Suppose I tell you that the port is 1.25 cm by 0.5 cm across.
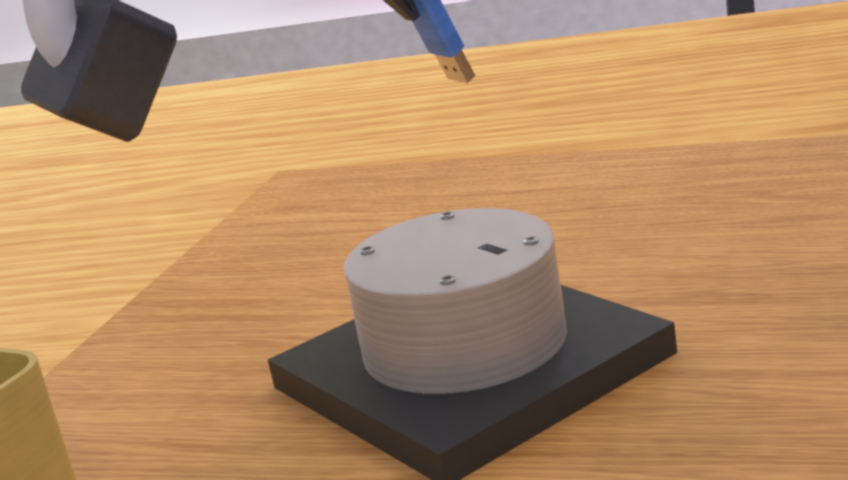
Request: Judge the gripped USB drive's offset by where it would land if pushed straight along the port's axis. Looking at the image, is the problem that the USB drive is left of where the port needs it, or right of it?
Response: It's left of it.
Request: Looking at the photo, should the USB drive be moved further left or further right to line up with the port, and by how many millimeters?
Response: Further right, 0.9 mm
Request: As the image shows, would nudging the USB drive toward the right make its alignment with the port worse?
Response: No
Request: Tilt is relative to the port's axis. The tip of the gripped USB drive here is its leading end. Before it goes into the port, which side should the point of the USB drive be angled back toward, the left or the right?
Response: It should be angled back toward the left.
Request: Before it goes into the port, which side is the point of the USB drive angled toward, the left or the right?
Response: It's angled toward the right.
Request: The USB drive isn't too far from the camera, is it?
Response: Yes, it is.
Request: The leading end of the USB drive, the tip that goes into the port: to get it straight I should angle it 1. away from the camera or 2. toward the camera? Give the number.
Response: 2
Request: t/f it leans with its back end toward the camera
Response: true
